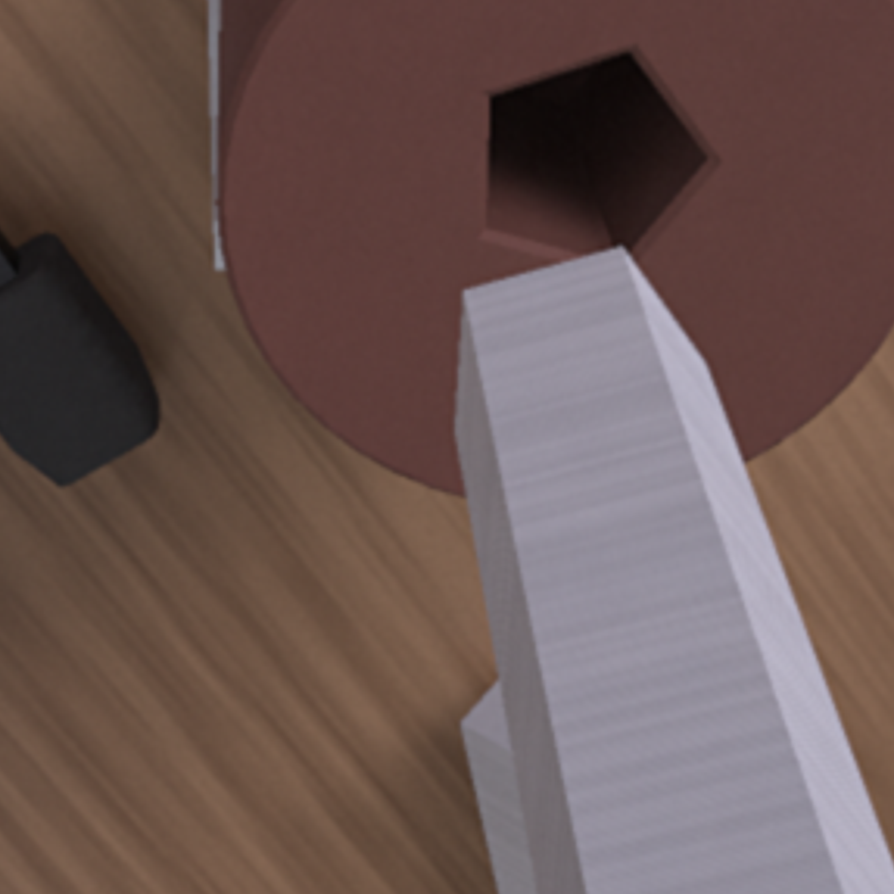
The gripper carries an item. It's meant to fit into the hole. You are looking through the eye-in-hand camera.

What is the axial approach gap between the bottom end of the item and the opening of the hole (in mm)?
26 mm
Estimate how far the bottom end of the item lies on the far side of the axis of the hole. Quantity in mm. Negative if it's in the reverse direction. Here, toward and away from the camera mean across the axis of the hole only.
+1
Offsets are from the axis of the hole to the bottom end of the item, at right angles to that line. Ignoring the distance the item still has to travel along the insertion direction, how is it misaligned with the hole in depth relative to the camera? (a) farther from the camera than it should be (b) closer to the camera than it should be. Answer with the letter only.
a
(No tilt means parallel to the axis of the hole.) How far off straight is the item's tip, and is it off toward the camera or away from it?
2°, toward the camera
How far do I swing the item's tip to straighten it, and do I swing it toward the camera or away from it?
2°, away from the camera
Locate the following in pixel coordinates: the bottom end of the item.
(569, 362)
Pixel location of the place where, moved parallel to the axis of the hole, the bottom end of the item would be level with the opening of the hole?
(523, 196)
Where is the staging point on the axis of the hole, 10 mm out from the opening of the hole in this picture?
(607, 220)
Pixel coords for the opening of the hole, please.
(587, 164)
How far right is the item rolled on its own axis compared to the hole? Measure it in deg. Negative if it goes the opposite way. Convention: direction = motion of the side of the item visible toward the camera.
+2
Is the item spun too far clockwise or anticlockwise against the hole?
clockwise
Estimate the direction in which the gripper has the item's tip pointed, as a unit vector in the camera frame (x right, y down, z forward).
[0.02, -0.46, 0.89]
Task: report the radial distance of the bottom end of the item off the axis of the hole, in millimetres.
5 mm
